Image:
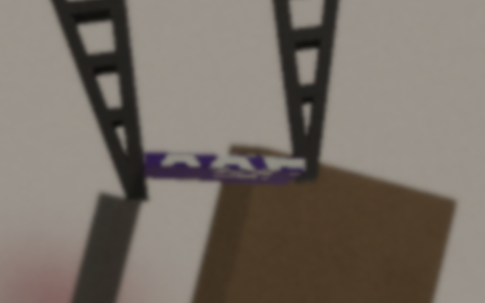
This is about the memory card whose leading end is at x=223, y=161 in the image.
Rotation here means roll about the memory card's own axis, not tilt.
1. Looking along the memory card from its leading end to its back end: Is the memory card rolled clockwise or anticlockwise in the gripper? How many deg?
Clockwise, 9 deg
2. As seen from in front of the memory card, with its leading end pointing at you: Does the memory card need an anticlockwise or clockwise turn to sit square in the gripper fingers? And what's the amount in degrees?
Anticlockwise, 9 deg
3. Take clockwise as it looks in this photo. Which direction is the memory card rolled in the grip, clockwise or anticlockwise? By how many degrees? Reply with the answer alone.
Clockwise, 9 deg
